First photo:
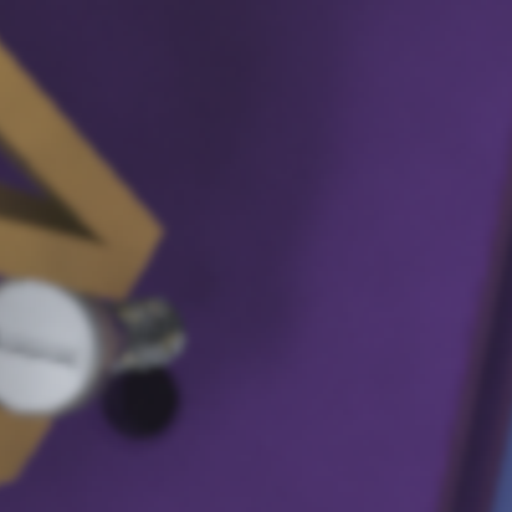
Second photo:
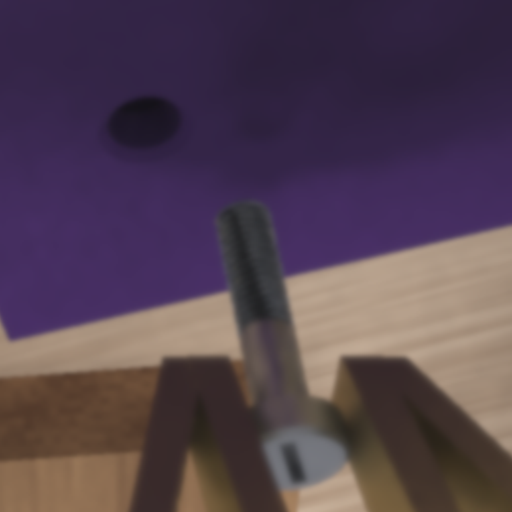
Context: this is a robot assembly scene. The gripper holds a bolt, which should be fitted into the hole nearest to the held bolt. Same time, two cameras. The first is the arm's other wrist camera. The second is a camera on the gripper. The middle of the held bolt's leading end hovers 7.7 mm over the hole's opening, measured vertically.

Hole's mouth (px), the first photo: (134, 398)
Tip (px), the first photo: (155, 330)
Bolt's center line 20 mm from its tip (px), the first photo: (40, 345)
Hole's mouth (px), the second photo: (145, 130)
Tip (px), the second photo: (242, 216)
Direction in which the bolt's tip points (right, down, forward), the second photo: [0.00, -0.78, 0.63]
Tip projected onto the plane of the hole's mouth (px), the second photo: (226, 141)
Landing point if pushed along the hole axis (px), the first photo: (197, 328)
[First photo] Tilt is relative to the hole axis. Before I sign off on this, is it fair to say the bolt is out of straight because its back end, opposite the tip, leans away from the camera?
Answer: No
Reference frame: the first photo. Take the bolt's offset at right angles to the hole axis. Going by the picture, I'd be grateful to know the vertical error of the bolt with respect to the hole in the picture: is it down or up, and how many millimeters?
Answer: Up, 4.1 mm
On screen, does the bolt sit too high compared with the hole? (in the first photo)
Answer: Yes
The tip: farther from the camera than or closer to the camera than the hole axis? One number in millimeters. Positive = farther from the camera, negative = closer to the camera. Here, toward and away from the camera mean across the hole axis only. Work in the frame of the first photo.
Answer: -4.8
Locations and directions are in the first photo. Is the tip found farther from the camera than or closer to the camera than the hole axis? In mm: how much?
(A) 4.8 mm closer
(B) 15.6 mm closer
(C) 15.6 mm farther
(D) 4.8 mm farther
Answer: A
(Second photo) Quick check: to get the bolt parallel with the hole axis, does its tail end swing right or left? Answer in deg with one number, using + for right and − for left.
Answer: 1
